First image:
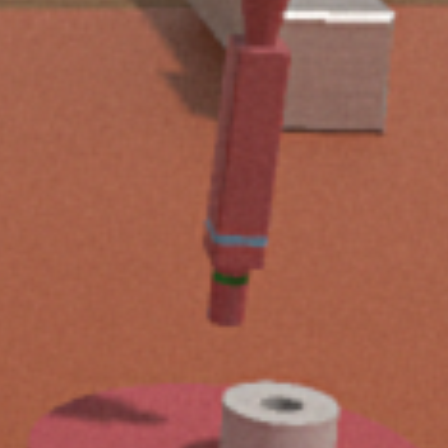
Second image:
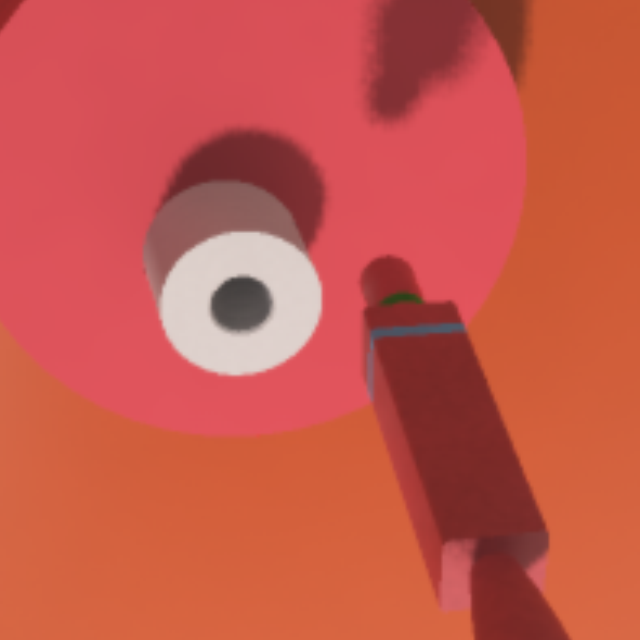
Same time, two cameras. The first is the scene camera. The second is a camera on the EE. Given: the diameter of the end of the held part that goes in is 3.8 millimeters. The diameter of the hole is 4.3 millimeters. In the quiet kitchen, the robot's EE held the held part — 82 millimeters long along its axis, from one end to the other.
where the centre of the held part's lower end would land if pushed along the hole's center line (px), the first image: (221, 369)
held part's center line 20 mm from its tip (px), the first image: (247, 138)
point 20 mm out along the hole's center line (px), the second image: (305, 473)
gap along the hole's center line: 5.5 mm
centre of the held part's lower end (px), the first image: (225, 320)
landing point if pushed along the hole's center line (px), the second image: (366, 238)
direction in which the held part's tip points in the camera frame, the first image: [-0.05, 0.96, 0.29]
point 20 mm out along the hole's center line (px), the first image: (296, 215)
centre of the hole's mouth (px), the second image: (242, 305)
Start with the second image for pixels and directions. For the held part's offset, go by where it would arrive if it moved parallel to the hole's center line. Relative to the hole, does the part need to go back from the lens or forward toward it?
Back from the lens, 1.1 mm.
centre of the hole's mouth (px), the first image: (280, 403)
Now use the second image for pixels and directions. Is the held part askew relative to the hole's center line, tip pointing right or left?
right
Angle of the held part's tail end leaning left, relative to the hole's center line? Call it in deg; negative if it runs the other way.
3
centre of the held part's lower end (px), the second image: (386, 278)
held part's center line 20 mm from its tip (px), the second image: (453, 460)
